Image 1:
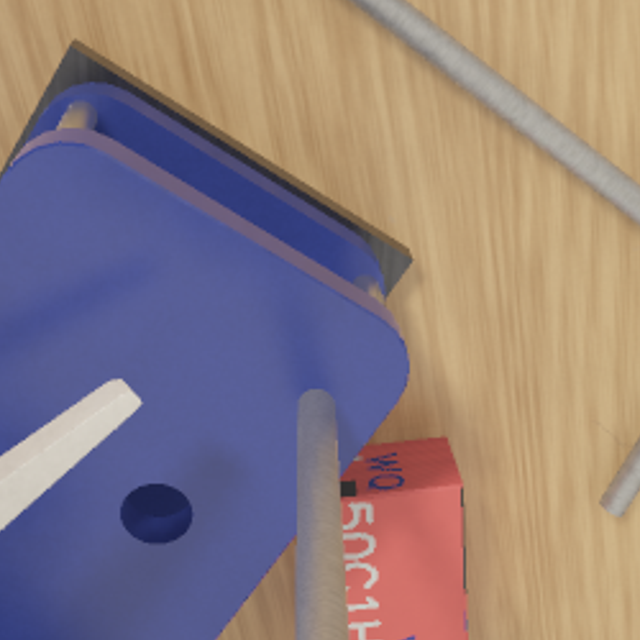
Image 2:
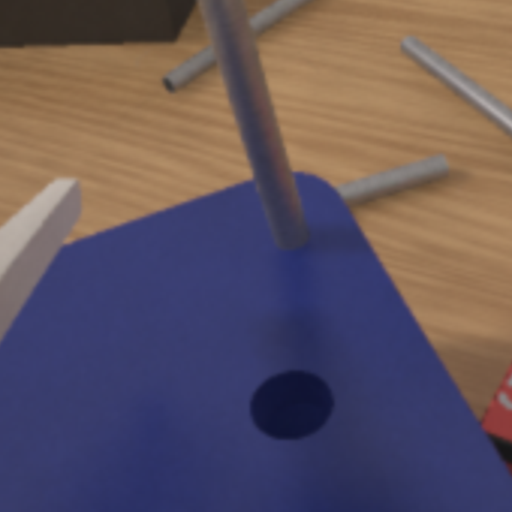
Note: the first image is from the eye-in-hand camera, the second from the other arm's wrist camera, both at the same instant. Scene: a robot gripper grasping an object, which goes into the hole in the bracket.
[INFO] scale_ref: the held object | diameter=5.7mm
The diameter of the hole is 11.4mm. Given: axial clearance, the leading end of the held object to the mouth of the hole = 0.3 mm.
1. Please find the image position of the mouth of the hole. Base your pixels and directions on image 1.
[156, 514]

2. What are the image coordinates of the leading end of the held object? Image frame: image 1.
[316, 405]

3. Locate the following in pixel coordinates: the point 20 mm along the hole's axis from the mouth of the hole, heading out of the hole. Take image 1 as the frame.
[148, 591]

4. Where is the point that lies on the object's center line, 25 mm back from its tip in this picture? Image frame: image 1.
[318, 486]

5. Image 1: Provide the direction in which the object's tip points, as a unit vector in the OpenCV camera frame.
[0.00, -0.42, 0.91]

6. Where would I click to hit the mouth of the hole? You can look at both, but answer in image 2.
[291, 404]

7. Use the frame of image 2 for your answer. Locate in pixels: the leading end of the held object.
[291, 236]

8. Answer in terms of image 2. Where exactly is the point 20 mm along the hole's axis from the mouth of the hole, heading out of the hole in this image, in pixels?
[266, 308]

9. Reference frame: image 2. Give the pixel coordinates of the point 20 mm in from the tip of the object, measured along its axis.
[262, 140]

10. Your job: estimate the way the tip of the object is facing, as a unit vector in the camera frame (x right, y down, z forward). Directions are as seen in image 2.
[0.13, 0.69, 0.71]

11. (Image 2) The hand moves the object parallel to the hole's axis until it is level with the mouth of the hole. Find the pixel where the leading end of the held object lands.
[292, 238]

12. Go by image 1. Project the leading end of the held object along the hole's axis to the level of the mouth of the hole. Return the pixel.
[316, 404]

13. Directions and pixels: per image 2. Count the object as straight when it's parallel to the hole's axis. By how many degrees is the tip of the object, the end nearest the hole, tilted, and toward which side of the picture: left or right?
4° to the right

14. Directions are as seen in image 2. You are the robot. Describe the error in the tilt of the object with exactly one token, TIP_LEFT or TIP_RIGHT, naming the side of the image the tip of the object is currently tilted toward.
TIP_RIGHT

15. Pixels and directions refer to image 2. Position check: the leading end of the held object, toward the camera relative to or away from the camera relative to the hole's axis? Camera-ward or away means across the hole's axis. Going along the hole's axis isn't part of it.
away

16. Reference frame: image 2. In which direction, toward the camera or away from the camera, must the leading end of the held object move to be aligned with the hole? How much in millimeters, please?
31 mm toward
